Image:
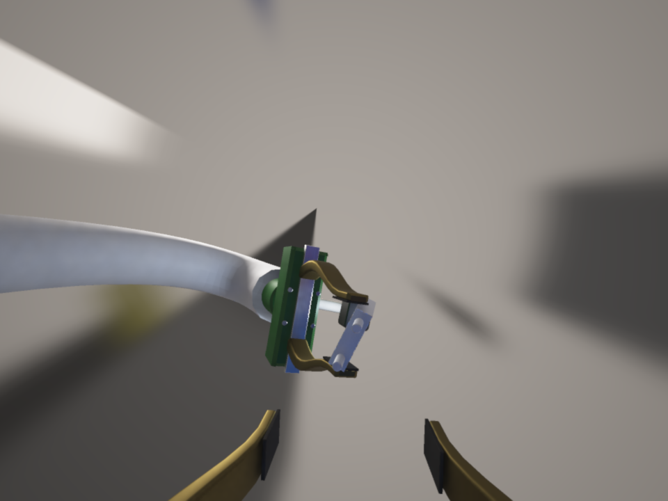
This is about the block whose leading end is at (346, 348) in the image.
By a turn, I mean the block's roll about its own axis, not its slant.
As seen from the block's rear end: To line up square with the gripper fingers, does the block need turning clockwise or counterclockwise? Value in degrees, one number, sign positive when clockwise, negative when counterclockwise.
19
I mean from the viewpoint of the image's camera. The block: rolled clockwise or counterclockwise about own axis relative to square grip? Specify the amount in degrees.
clockwise, 19°
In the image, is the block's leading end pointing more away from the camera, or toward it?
toward
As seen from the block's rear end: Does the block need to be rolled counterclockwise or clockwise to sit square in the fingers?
clockwise
